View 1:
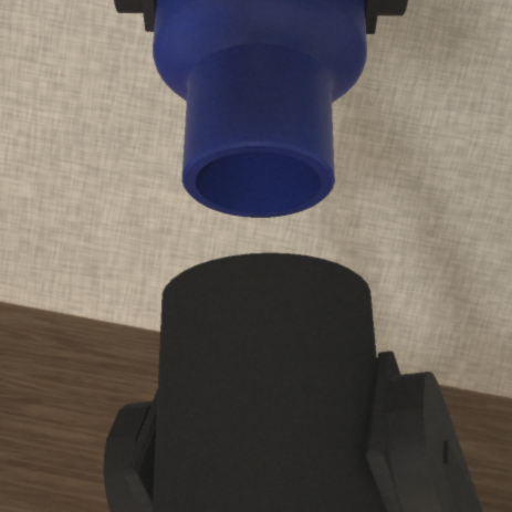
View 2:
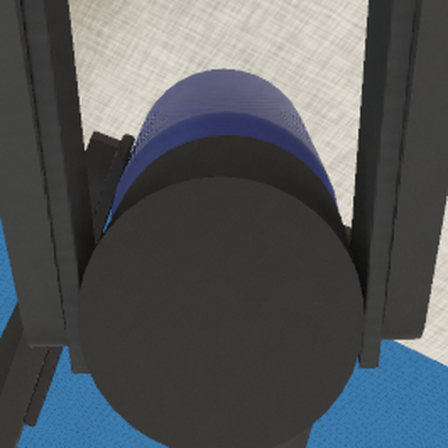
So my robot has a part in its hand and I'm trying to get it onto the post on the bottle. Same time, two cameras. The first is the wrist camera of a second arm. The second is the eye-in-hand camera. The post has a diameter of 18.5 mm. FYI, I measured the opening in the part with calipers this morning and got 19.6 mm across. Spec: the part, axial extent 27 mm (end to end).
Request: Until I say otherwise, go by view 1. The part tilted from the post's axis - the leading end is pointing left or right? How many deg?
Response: left, 2°
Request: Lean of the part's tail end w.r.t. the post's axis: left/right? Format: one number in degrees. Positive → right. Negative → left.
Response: 2
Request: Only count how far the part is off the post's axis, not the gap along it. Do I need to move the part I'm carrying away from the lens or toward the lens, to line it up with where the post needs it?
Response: I need to move it toward the lens.
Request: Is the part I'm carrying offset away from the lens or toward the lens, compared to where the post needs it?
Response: It's offset away from the lens.
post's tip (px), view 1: [258, 184]
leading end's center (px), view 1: [266, 296]
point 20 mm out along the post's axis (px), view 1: [256, 346]
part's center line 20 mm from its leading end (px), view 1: [270, 479]
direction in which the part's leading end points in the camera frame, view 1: [-0.01, -0.83, 0.56]
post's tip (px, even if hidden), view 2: [225, 261]
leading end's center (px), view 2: [227, 255]
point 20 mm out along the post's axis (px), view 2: [226, 304]
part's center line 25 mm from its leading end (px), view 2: [220, 316]
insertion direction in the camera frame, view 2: [0.02, -0.36, 0.93]
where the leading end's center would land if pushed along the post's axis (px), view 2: [226, 231]
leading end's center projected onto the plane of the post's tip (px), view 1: [266, 196]
